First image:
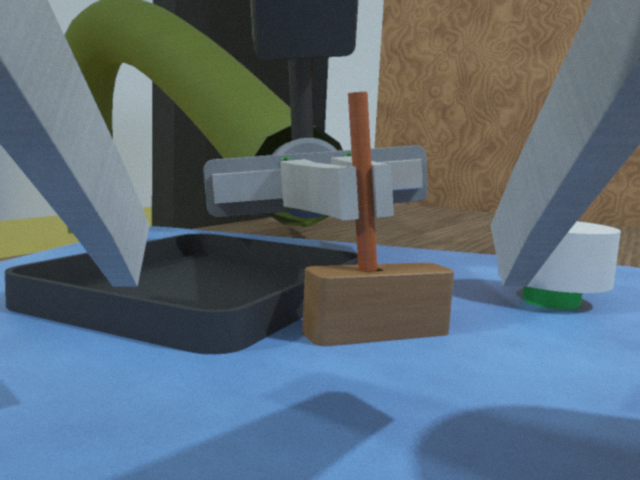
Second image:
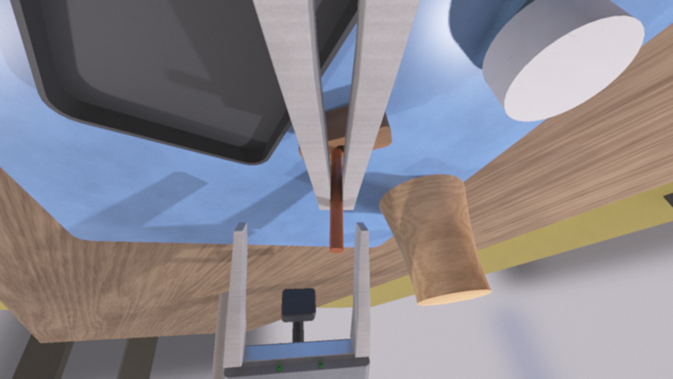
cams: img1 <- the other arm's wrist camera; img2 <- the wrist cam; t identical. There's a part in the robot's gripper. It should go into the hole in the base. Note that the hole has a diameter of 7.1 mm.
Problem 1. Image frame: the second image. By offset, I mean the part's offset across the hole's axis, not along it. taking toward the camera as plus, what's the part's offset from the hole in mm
-1.8 mm
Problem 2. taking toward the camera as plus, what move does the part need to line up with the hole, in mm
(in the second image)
+1.8 mm
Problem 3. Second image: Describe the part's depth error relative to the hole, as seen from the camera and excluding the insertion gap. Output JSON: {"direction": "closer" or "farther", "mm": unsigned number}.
{"direction": "farther", "mm": 1.8}
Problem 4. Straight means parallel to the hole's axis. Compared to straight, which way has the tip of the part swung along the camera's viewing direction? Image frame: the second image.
Away from the camera
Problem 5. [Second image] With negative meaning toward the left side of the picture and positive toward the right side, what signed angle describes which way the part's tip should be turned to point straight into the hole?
-6°
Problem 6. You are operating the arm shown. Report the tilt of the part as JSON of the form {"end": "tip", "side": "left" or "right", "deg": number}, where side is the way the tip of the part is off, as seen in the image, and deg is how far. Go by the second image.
{"end": "tip", "side": "right", "deg": 6}
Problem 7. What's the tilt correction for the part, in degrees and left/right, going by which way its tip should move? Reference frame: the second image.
6° left
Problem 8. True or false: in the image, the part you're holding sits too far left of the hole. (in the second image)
True
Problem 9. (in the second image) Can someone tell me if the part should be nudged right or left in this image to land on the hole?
It should be nudged right.
